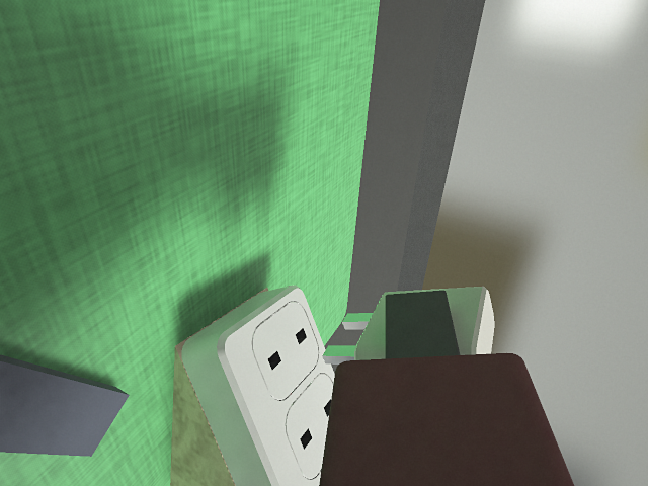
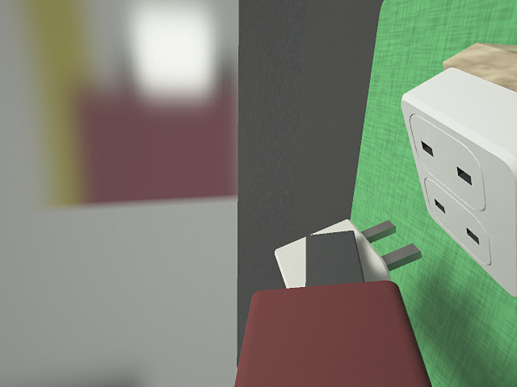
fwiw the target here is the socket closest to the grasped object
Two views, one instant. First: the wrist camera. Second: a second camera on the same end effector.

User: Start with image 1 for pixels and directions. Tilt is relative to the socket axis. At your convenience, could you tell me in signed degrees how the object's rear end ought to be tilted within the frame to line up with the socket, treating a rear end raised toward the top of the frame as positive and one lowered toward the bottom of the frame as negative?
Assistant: +7°
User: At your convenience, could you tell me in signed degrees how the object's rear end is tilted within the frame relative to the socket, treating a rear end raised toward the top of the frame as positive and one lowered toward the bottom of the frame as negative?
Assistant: -7°
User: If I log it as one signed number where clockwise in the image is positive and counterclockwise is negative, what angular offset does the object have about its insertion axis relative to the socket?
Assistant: -12°
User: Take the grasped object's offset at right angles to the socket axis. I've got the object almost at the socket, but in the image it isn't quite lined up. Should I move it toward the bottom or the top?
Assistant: bottom
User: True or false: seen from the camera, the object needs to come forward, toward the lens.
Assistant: True
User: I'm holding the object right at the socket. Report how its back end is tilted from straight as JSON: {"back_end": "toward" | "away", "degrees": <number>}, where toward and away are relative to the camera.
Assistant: {"back_end": "away", "degrees": 3}
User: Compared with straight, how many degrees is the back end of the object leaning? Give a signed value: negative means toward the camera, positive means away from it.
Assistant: +3°
